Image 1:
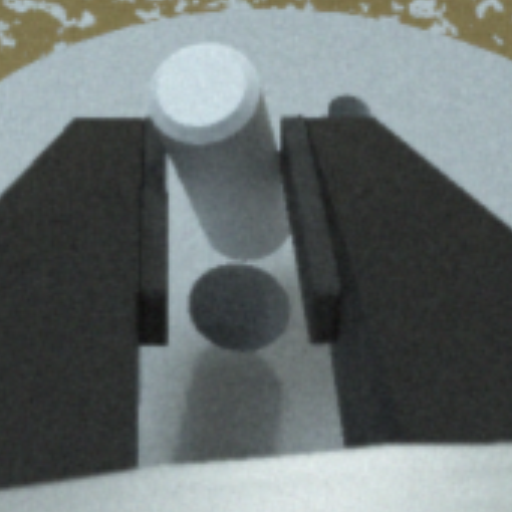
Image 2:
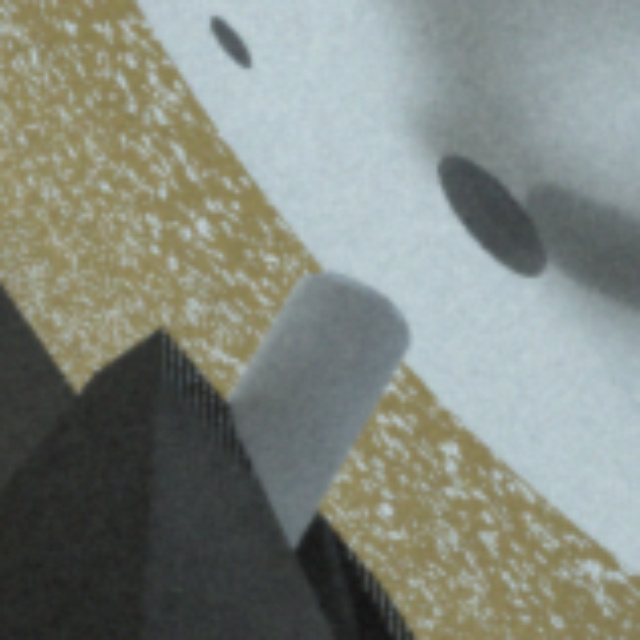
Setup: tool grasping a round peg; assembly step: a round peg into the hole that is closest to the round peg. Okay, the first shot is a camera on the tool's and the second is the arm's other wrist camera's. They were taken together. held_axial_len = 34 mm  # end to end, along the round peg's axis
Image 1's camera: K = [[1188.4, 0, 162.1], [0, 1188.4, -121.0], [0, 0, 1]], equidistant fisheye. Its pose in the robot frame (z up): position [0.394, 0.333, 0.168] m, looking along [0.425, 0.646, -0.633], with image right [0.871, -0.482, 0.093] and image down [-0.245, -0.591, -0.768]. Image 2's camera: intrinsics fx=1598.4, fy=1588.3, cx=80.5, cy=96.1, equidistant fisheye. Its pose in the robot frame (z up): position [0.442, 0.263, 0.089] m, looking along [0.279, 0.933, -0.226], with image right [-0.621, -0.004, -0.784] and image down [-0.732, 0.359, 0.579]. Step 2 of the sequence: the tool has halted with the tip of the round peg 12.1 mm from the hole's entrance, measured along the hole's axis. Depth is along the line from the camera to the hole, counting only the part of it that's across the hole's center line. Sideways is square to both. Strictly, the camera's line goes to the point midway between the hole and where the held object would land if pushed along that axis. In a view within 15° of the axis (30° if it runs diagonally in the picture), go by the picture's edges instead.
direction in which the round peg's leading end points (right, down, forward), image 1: [0.20, 0.62, 0.76]
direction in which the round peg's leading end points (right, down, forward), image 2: [0.52, -0.78, 0.33]
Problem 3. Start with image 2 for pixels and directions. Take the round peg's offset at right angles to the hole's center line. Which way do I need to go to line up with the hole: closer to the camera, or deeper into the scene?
Closer to the camera.
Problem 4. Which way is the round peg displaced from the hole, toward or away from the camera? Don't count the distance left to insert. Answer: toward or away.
away
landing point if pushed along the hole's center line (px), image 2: [463, 214]
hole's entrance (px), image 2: [491, 217]
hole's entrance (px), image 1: [239, 306]
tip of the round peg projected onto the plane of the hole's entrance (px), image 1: [235, 274]
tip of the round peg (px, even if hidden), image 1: [249, 222]
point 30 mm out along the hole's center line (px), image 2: [217, 444]
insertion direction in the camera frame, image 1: [-0.09, 0.77, 0.63]
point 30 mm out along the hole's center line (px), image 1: [280, 165]
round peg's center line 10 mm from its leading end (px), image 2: [303, 399]
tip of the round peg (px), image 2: [361, 300]
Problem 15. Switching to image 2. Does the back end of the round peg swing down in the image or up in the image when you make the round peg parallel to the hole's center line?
up
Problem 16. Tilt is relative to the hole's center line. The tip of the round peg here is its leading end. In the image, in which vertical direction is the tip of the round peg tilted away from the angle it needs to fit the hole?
Up
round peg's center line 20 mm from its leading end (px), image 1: [223, 150]
